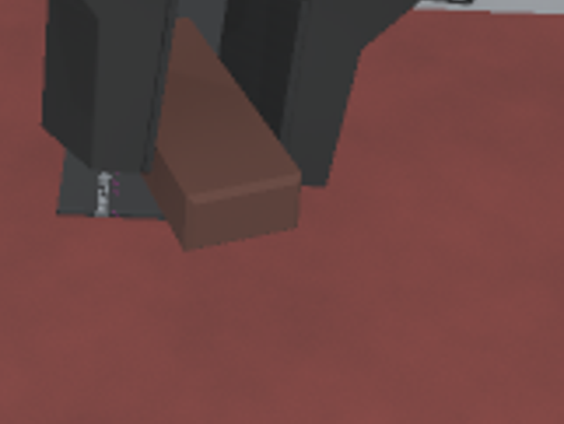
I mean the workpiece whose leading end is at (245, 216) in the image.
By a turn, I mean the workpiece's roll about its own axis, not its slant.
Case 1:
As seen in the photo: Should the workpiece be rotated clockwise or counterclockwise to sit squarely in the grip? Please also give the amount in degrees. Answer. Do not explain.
clockwise, 15°
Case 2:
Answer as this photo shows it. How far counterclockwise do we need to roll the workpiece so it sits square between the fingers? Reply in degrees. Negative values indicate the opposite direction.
-15
